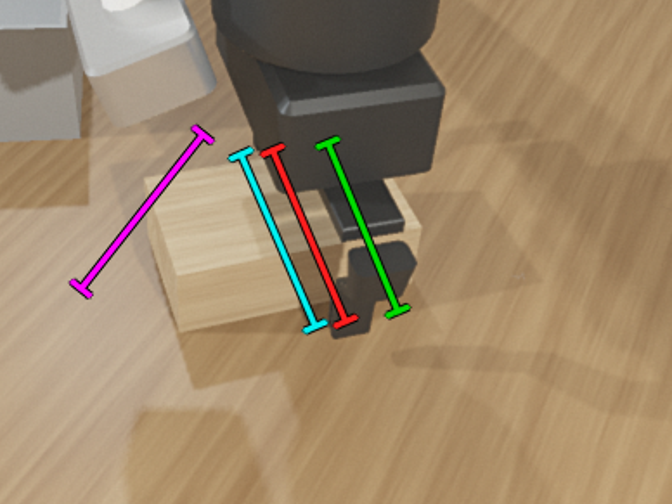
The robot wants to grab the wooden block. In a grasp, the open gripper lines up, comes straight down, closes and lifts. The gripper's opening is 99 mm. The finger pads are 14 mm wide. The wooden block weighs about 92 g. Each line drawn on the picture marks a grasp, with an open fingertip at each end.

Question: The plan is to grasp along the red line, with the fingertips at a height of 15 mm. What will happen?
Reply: It's held firmly, and lifts cleanly.
